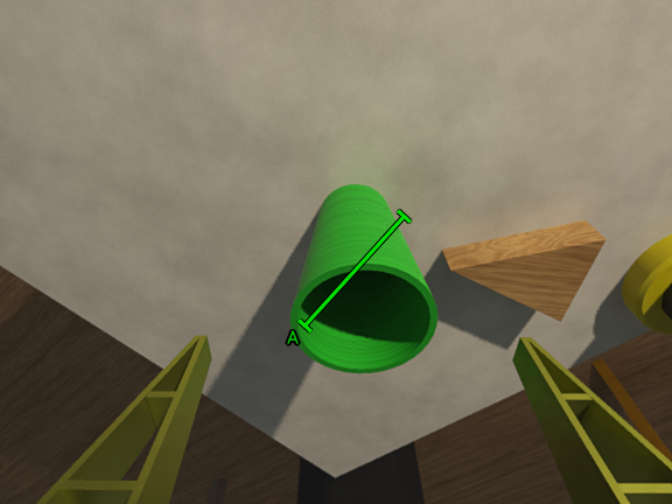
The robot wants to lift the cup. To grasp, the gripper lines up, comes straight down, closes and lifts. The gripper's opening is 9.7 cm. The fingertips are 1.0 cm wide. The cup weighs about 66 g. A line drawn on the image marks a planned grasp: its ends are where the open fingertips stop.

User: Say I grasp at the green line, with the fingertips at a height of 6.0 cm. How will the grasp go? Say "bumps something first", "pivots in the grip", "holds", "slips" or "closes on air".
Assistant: holds
